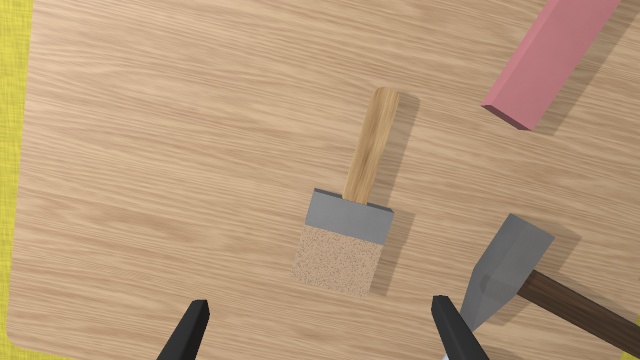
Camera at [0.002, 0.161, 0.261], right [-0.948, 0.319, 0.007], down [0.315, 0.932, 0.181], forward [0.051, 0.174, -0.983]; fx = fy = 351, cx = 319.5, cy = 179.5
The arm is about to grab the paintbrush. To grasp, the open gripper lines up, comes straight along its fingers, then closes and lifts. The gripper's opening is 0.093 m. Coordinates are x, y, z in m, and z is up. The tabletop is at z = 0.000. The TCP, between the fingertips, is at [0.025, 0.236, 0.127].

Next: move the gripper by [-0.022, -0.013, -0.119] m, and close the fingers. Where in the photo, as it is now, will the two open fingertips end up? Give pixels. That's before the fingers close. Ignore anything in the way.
[278, 197] and [404, 195]

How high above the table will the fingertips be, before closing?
0.008 m

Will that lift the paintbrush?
Yes
